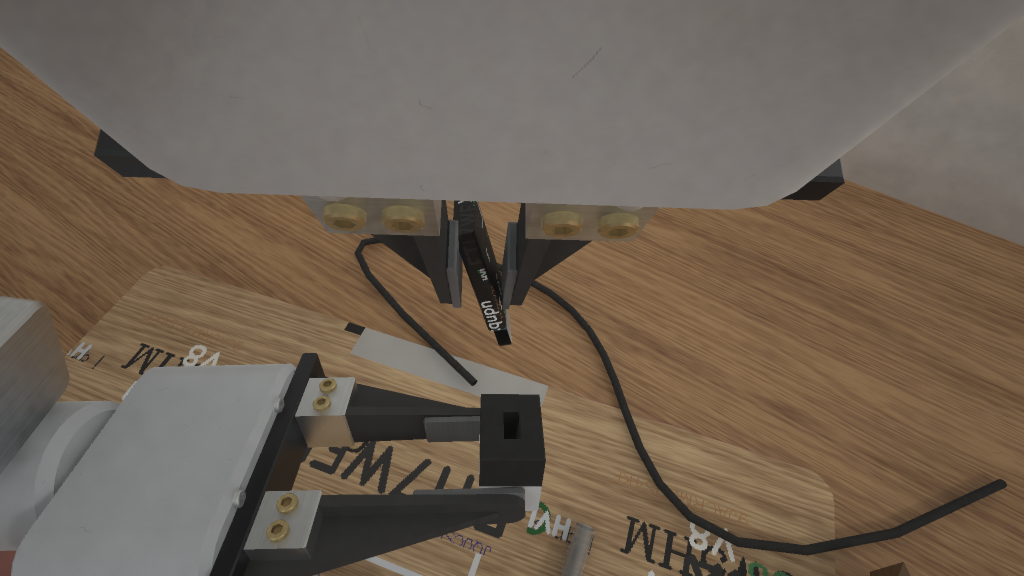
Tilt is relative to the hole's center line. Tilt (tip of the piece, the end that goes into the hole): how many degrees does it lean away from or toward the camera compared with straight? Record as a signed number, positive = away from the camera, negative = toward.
9°

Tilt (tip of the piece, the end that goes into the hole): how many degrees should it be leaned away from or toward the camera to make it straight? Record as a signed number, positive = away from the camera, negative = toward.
-9°

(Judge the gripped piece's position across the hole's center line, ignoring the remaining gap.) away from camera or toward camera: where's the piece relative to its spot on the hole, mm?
away from camera, 11.9 mm

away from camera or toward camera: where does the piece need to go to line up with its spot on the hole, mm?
toward camera, 11.9 mm

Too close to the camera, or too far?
Too far.

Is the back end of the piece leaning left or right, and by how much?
Left, 14°

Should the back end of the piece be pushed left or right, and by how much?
Right, 14°

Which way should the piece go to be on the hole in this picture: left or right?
right

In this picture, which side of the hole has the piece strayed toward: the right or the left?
It has strayed toward the left.

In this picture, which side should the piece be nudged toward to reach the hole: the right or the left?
It should be nudged toward the right.
